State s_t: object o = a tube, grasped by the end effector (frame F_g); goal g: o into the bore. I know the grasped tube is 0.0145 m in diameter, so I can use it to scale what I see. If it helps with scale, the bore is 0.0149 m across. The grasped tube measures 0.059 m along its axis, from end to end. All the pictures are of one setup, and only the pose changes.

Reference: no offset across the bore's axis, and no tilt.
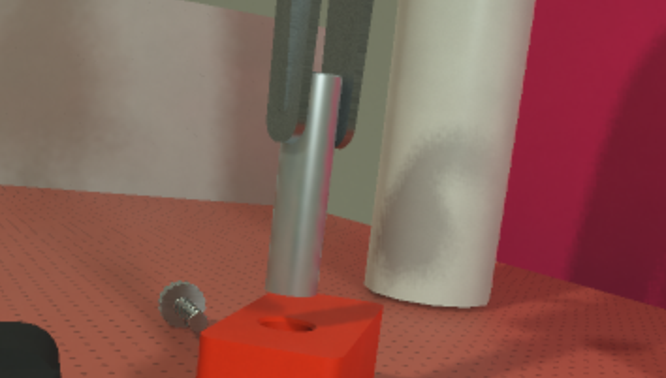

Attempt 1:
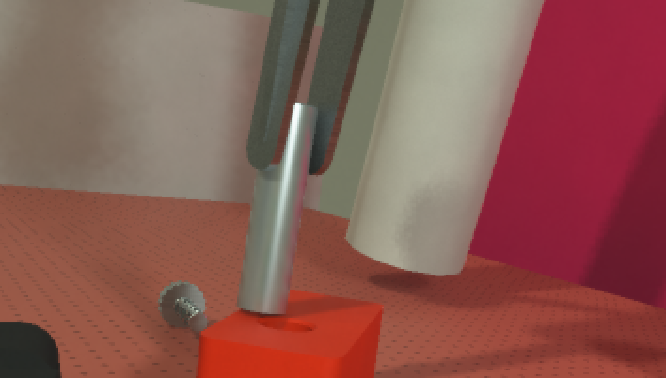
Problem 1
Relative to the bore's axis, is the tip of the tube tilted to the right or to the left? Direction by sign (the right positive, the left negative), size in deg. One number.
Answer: -3

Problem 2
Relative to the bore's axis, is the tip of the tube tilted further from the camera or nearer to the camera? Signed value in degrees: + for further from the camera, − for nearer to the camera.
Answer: -4

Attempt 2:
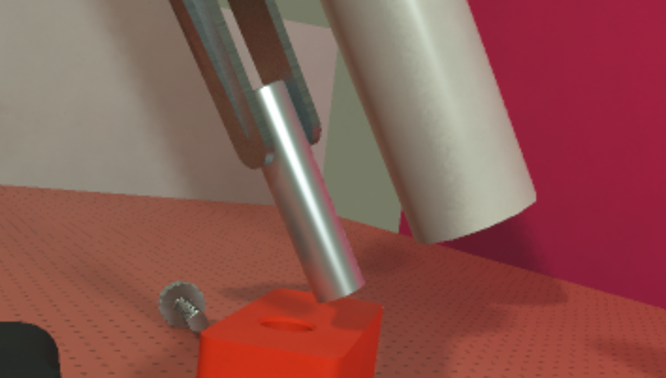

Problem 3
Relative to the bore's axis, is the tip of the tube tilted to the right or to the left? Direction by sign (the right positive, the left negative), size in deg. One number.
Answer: 29

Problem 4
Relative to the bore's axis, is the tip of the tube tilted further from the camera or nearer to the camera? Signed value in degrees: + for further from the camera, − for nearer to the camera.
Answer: 1

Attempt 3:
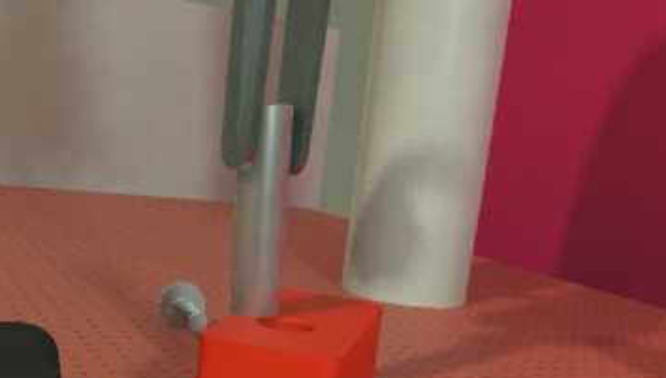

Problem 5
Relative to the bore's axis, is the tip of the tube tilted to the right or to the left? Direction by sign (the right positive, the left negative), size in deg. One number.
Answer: 2

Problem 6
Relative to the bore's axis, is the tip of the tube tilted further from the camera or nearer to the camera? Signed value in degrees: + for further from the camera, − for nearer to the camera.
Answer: 2

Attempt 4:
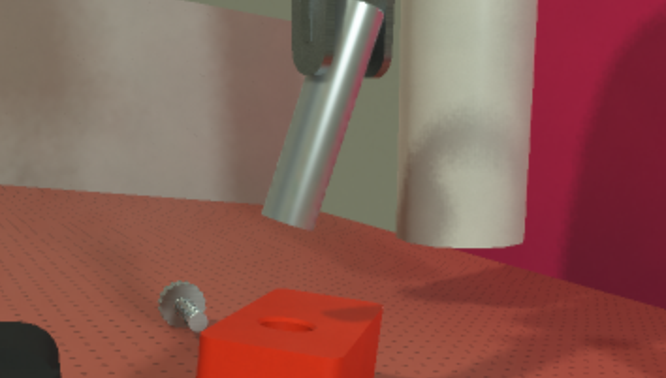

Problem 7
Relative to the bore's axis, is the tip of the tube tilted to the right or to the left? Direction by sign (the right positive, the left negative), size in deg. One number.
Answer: -12

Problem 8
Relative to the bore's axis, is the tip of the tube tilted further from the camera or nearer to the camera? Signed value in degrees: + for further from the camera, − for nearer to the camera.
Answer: -3

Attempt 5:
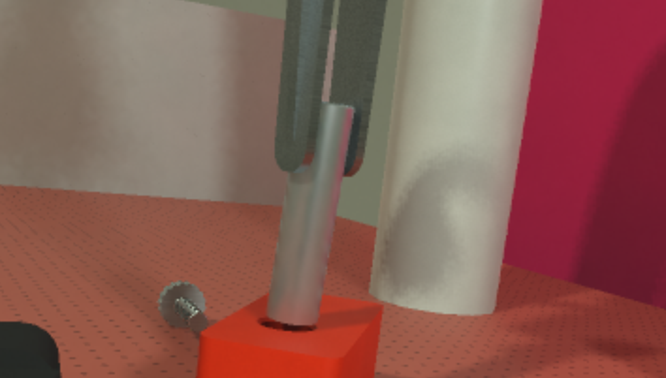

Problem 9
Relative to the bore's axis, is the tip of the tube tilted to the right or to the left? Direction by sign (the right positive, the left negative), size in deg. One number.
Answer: -3

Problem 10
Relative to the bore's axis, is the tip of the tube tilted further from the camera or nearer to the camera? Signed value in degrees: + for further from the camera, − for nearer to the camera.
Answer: 3

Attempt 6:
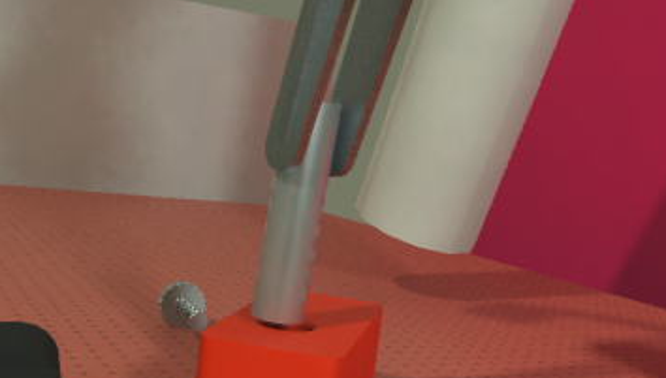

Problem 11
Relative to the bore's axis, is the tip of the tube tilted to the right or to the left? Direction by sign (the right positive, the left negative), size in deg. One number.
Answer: -3

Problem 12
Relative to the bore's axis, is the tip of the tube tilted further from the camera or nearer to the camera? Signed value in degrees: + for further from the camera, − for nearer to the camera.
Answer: 1
